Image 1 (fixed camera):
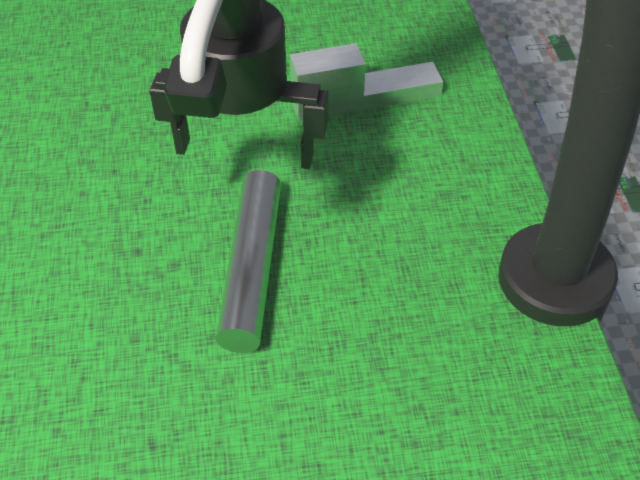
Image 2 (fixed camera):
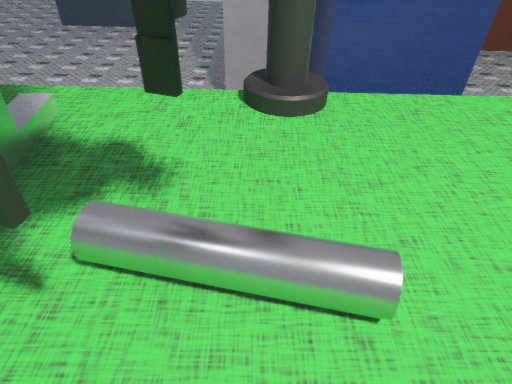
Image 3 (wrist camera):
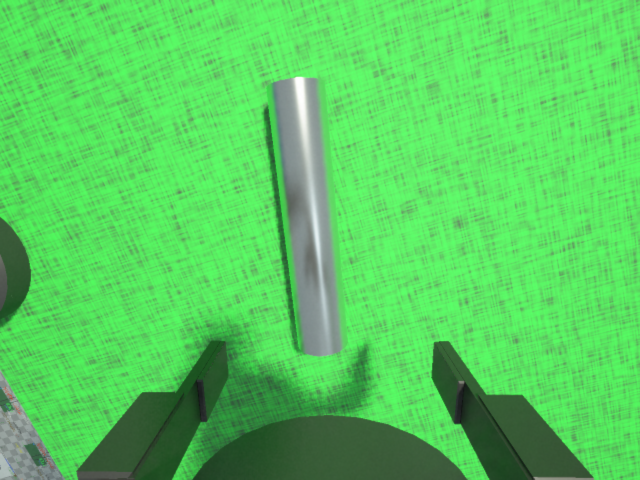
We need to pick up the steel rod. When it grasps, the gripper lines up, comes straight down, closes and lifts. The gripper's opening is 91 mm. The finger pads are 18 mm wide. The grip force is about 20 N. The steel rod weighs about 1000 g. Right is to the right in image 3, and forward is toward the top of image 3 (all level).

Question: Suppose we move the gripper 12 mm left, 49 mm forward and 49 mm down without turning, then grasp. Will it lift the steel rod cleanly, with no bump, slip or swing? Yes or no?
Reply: No

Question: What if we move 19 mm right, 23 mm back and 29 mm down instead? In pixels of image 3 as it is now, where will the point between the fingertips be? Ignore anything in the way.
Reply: [363, 366]

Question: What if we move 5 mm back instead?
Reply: [328, 369]

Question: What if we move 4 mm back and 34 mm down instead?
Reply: [328, 330]

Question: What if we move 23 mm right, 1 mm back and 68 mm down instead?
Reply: [364, 300]

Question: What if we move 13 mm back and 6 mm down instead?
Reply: [328, 376]

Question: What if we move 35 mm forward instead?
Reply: [329, 284]

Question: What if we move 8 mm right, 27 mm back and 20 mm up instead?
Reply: [347, 448]
